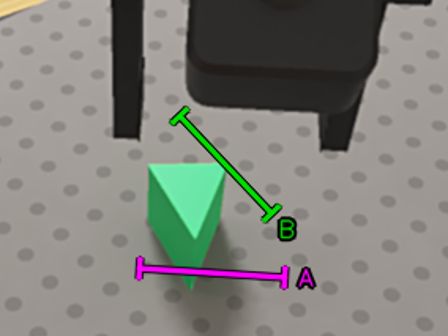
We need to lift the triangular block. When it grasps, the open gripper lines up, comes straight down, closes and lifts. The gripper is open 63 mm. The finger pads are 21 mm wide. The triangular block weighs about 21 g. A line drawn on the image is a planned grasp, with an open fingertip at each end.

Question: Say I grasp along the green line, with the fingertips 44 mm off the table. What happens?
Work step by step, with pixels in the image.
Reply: Open fingertips: (179, 116) and (271, 213)
Way in: clear.
Between the pads: nothing. They close 9 mm short of it.
Answer: The fingers miss it, and close on air.
